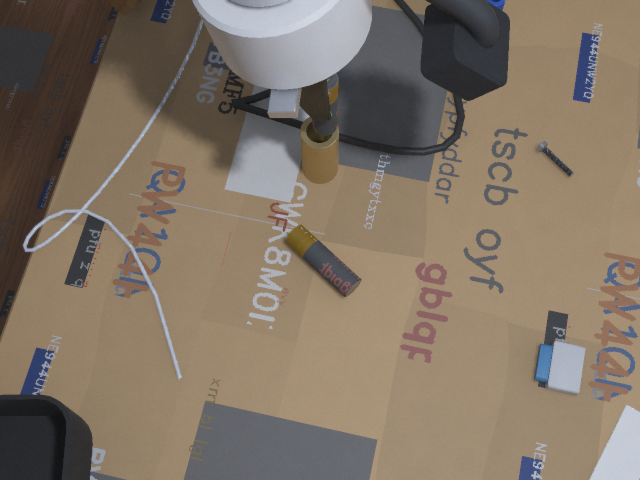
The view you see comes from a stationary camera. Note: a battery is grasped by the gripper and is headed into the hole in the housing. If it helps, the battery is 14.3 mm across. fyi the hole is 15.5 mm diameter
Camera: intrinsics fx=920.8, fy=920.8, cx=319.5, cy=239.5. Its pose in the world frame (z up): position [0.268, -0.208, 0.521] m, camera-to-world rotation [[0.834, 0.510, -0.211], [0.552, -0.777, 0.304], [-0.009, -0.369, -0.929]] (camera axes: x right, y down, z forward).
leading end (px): (325,125)
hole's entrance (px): (319,131)
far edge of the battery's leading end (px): (324,114)
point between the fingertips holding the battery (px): (324,103)
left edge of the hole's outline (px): (306,131)
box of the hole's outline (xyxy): [306, 119, 332, 142]
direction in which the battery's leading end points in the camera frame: [0.01, 0.37, 0.93]
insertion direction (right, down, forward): [0.01, 0.37, 0.93]
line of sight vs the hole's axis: 28 degrees
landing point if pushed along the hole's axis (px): (325,131)

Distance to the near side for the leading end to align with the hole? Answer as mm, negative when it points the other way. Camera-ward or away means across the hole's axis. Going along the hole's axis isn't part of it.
0

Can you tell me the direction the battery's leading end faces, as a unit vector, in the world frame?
[0.00, 0.00, -1.00]

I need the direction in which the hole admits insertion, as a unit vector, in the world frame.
[0.00, 0.00, -1.00]

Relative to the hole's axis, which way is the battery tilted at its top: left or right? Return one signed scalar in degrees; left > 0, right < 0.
0

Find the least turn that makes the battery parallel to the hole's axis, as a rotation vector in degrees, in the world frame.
[0, 0, 0]

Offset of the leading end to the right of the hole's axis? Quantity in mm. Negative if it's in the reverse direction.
3

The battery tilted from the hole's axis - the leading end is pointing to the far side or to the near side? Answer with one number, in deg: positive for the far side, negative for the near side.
0
